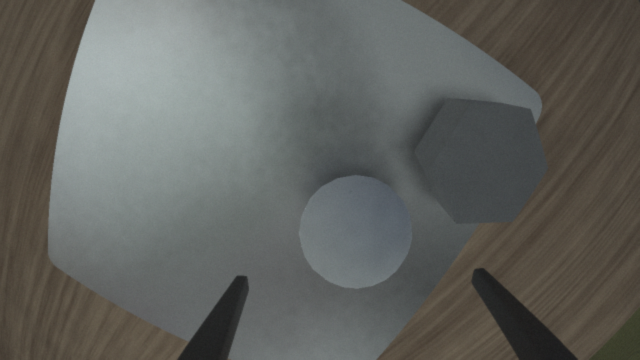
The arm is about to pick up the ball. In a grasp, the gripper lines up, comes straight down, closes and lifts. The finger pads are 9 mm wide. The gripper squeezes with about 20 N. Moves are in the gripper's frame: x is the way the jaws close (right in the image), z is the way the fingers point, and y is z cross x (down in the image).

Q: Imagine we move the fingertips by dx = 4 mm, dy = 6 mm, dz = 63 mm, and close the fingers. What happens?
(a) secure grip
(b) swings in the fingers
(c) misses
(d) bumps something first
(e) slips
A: a
